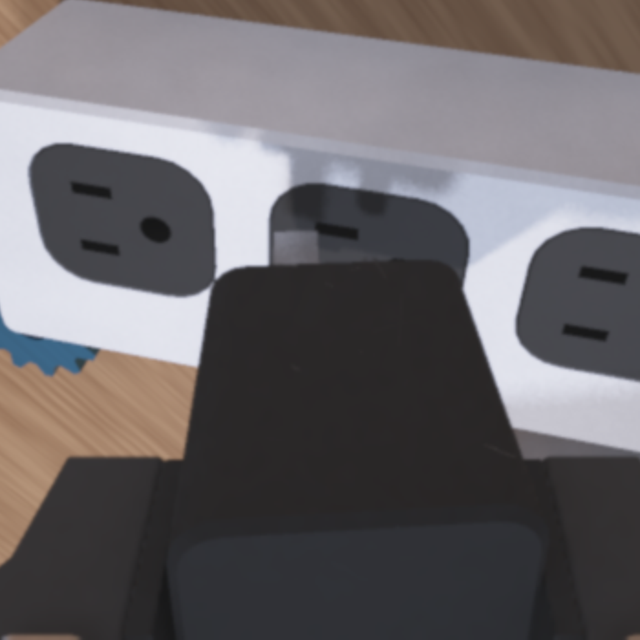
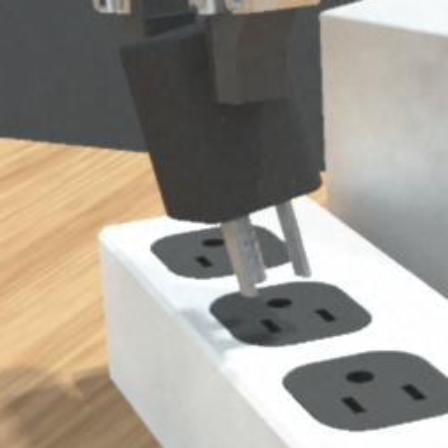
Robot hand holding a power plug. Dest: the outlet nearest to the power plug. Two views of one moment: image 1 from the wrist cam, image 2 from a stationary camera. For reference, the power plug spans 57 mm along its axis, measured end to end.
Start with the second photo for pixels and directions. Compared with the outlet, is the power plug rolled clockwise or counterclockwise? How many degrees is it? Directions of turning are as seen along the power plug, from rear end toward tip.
Counterclockwise, 3°
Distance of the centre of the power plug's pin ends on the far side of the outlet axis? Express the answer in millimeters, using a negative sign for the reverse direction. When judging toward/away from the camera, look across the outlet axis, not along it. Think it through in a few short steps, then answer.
The second photo: tip at (267, 284), outlet at (289, 312)
The first photo: tip at (330, 269), outlet at (364, 265)
Let g be the gap along the axis, d the offset away from the second photo's camera, and s the offset to the right in the second photo
s ≈ -4.3 mm
In the second photo it looks 6.0 mm out along the axis: 0.92 g + 0.39 d = 6.0
In the first photo it looks -5.0 mm across the axis (right is positive): 0.97 d - 0.23 s = -5.0
Solving: g = 9.1 mm, d = -6.2 mm
Answer: -6.2
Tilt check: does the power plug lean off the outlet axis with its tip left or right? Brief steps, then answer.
Tip at (267, 284)
50 mm back along its center line: (202, 57)
If it were straight, that would be at (256, 55)
The difference has a component of 55.6 px left
At about 4.86 px/mm, that's 55.6 / 4.86 = 11.4 mm
Its rear end leans asin(11.4 / 50) = 13° that way, so its tip points right
Answer: Right
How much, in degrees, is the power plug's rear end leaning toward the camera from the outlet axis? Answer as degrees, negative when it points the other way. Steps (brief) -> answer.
If it were straight, the power plug would be seen about 68° from end-on
It's seen about 79° from end-on
Its rear end leans 79 - 68 = 11° away from the camera, so its tip points toward the camera
Answer: -11
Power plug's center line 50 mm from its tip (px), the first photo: (354, 561)
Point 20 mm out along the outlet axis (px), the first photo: (341, 355)
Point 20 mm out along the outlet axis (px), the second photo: (285, 225)
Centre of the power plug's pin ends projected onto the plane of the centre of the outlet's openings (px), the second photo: (269, 324)
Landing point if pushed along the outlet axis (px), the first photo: (341, 232)
